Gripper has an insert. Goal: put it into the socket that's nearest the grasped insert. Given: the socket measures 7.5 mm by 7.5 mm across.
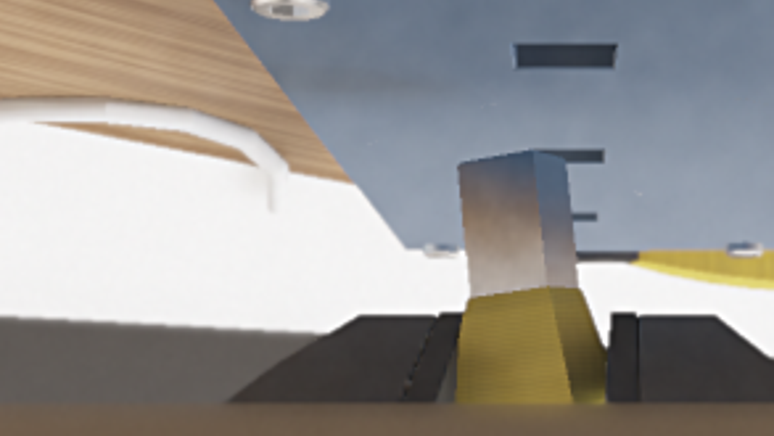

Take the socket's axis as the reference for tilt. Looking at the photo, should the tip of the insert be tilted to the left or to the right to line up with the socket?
To the right.
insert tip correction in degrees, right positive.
6
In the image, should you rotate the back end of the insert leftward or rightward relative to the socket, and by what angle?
Leftward, 6°
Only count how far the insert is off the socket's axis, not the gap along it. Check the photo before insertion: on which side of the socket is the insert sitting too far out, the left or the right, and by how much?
The left, 4.0 mm
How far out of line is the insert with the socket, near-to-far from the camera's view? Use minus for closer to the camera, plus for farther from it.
+10.4 mm
